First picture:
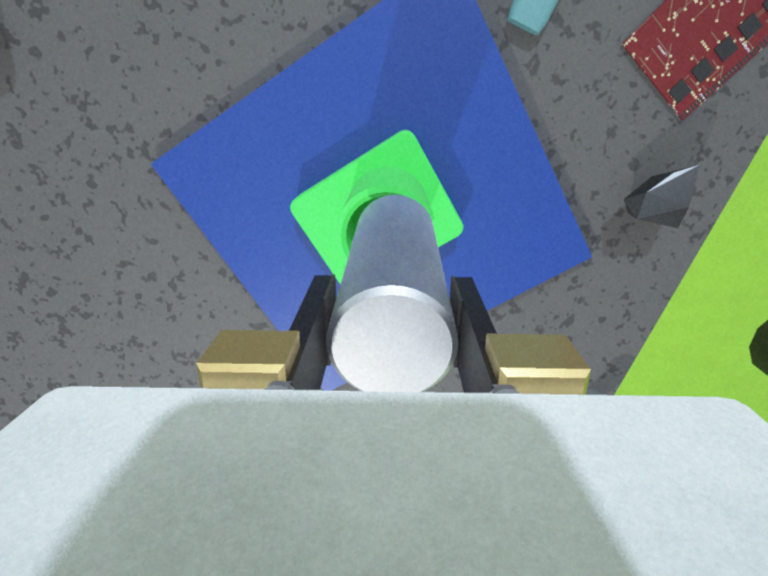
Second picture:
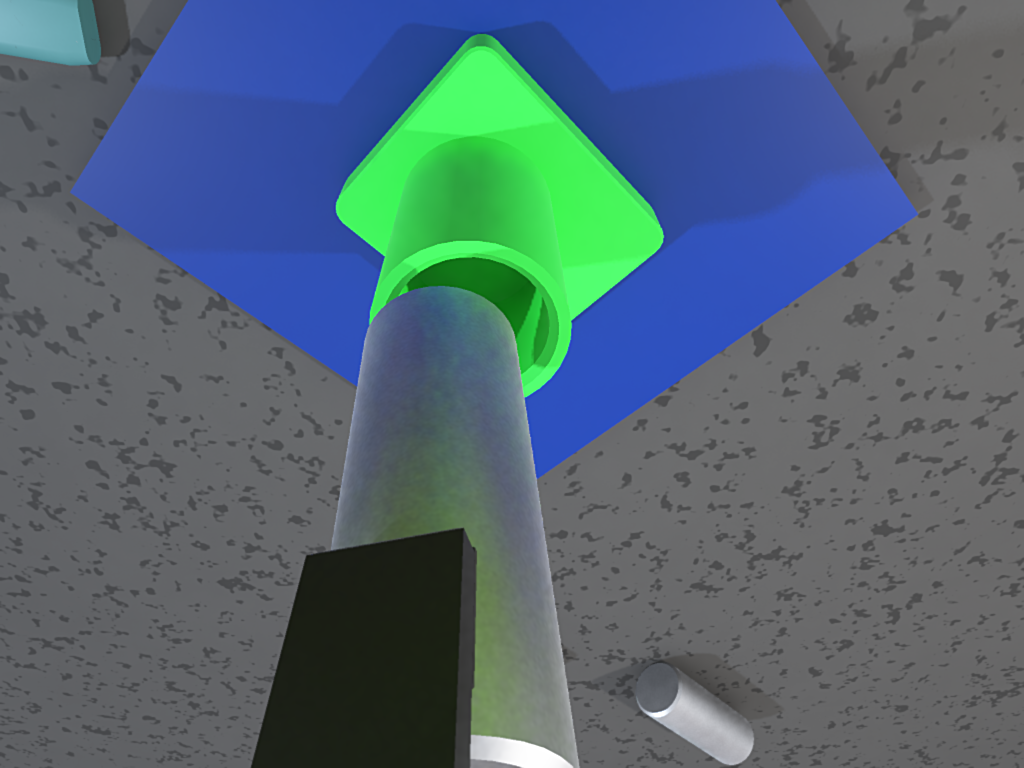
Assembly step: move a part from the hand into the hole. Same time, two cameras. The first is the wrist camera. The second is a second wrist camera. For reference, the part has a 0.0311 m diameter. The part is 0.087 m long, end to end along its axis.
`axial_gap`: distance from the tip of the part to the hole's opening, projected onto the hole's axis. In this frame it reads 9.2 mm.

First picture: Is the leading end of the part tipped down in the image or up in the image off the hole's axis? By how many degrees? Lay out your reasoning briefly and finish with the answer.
Leading end at [395, 231]
50 mm back along its center line: [393, 282]
If it were straight, that would be at [395, 274]
The difference has a component of 8.7 px down in the image
At about 3.06 px/mm, that's 8.7 / 3.06 = 2.8 mm
Its back end leans asin(2.8 / 50) = 3° that way, so its leading end points up in the image
Answer: up, 3°
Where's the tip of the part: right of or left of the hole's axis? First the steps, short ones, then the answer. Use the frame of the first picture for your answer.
Leading end at [395, 231], hole at [386, 237]
Gap along the axis ≈ 9.2 mm
Pushed straight in, it lands at [395, 226]
Its miss has a component of 8.8 px right
Scale that way ≈ 2.34 px/mm
Offset = 8.8 / 2.34 = 3.8 mm
Answer: right
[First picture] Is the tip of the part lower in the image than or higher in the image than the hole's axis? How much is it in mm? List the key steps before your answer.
Leading end at [395, 231], hole at [386, 237]
Gap along the axis ≈ 9.2 mm
Pushed straight in, it lands at [395, 226]
Its miss has a component of 11.5 px up in the image
Scale that way ≈ 2.28 px/mm
Offset = 11.5 / 2.28 = 5.0 mm
Answer: higher, 5.0 mm
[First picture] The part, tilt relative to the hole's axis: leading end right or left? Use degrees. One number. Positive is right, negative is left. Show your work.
Leading end at [395, 231]
50 mm back along its center line: [393, 282]
If it were straight, that would be at [395, 274]
The difference has a component of 2.0 px left
At about 3.28 px/mm, that's 2.0 / 3.28 = 0.6 mm
Its back end leans asin(0.6 / 50) = 1° that way, so its leading end points right
Answer: +1
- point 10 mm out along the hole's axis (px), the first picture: [385, 244]
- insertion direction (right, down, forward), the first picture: [0.02, -0.38, 0.93]
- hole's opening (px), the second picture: [470, 332]
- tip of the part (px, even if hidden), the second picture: [441, 348]
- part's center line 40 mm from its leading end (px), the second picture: [440, 490]
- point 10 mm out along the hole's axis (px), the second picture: [469, 359]
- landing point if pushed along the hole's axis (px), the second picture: [443, 323]
